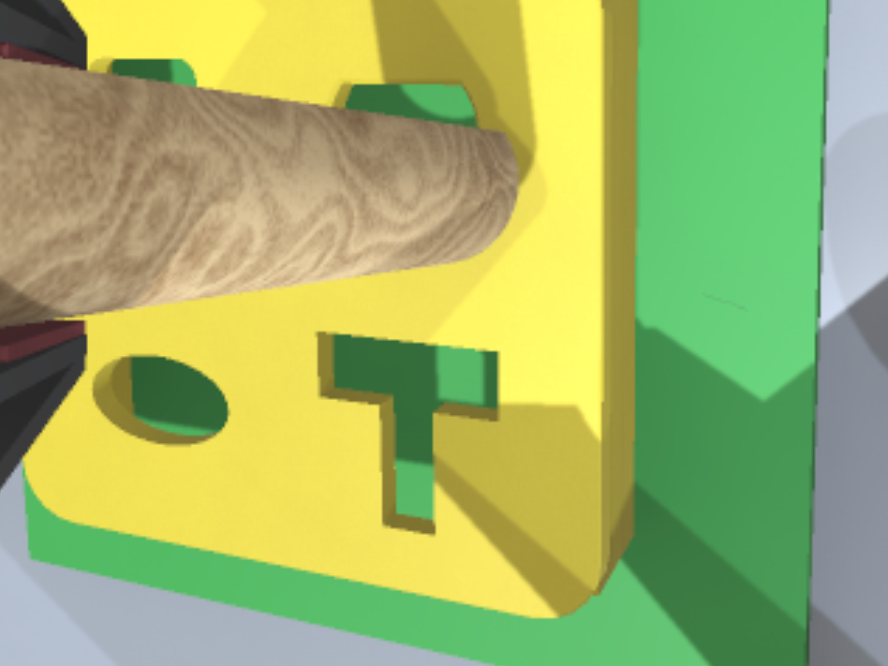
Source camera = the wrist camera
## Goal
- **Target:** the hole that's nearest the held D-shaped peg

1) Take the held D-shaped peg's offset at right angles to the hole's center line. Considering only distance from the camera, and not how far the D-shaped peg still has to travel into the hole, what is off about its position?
It is too close to the camera
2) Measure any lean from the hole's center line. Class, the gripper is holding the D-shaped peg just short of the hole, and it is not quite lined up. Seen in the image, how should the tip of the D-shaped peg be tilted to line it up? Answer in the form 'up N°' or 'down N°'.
up 9°
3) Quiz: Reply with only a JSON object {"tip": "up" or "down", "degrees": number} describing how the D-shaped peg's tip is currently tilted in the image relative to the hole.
{"tip": "down", "degrees": 9}
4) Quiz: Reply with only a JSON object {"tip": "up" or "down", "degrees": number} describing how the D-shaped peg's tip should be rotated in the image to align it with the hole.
{"tip": "up", "degrees": 9}
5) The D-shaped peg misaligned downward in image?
Yes
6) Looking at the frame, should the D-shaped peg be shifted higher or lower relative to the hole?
Higher
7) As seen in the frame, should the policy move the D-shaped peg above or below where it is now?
Above
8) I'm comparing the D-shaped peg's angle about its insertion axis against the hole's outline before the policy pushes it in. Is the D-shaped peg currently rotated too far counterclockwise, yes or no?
Yes.
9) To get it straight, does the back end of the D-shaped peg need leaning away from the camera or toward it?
Away from the camera
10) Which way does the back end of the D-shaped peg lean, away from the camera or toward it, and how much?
Toward the camera, 3 degrees.
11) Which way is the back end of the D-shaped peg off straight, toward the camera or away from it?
Toward the camera, by 3°.
